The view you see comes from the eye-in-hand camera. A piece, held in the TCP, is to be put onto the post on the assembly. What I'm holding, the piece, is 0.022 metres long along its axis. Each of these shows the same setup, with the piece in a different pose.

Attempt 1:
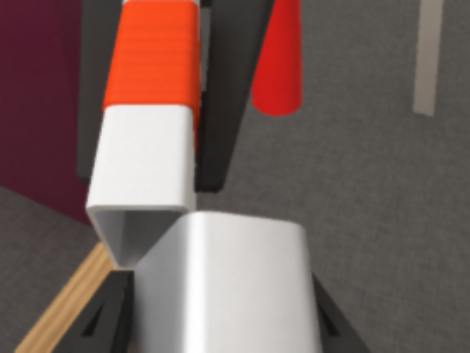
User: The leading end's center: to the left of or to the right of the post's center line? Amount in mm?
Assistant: Right, 14.0 mm
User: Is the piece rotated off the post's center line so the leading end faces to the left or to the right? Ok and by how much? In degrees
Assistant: 0.0°
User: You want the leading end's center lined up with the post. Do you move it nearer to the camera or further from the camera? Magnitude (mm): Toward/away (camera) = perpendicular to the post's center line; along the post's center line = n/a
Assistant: Nearer, 1.1 mm
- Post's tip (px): (146, 242)

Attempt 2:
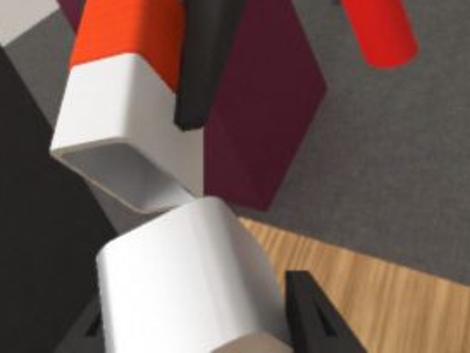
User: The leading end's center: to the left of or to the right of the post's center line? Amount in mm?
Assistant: Right, 15.6 mm
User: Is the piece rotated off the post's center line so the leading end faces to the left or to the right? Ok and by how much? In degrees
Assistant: Left, 17.2°
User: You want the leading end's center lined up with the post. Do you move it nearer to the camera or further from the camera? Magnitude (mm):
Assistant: Nearer, 1.9 mm
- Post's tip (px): (133, 180)

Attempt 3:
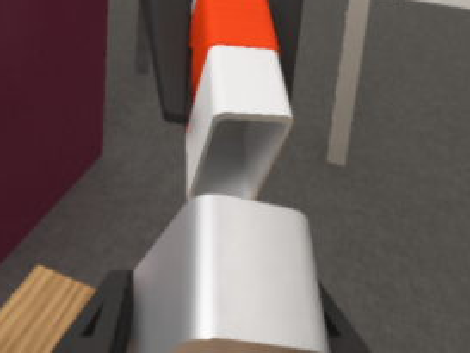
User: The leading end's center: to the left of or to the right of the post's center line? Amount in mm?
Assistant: Left, 8.3 mm
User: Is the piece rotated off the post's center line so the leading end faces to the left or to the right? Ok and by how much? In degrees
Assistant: Right, 3.7°
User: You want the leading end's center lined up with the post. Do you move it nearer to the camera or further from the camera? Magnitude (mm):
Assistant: Further, 1.5 mm
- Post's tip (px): (235, 164)

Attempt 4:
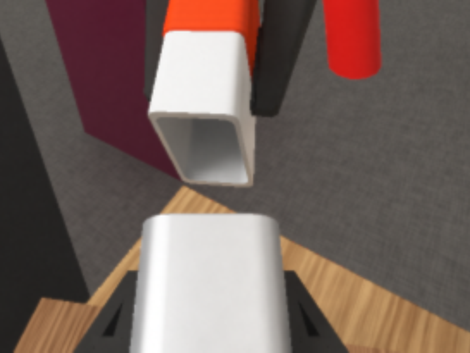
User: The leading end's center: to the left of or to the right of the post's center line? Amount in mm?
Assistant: Right, 3.5 mm
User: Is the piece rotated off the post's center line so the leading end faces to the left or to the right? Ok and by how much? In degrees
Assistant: Left, 5.9°
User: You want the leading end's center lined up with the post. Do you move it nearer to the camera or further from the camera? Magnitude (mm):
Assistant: Nearer, 5.9 mm
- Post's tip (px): (206, 154)

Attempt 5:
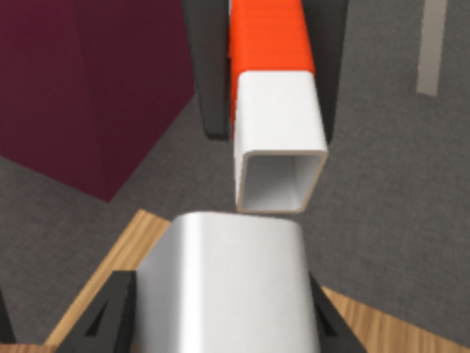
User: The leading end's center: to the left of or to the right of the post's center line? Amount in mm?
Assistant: Left, 18.4 mm
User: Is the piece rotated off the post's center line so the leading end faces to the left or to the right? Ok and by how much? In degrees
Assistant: Left, 1.1°
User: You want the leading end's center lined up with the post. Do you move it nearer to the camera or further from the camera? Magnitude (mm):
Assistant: Further, 10.0 mm
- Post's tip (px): (277, 185)

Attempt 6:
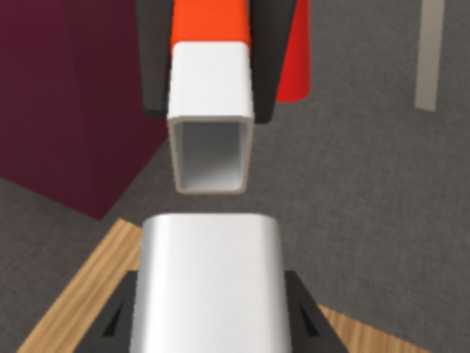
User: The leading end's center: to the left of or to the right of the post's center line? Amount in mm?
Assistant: 0.0 mm
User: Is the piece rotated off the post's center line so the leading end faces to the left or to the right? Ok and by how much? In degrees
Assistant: 0.0°
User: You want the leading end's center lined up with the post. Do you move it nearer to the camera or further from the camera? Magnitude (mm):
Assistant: 0.0 mm
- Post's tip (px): (210, 159)

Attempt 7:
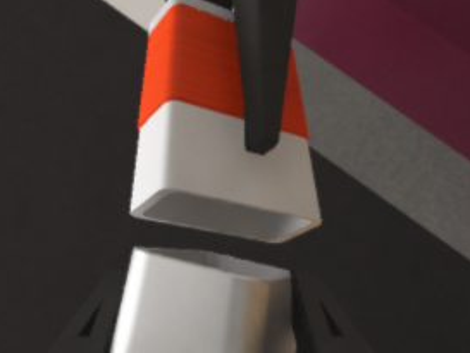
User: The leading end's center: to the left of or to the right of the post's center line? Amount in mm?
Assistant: Left, 0.4 mm
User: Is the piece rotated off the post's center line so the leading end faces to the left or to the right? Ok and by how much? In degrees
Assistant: Right, 11.3°
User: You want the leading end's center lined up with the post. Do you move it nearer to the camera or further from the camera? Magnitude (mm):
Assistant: Further, 5.3 mm
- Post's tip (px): (228, 218)

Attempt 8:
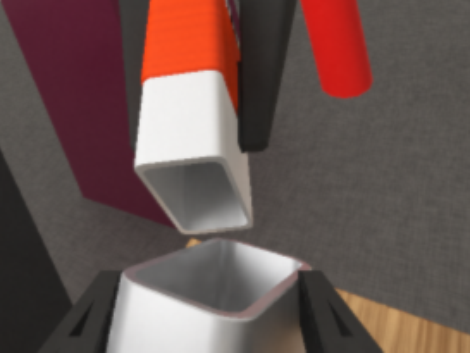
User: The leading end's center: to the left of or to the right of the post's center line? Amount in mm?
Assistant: Right, 6.3 mm
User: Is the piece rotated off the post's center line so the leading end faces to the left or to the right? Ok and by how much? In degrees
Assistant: Right, 10.7°
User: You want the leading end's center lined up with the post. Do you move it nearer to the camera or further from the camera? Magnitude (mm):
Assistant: Further, 0.8 mm
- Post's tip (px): (200, 200)
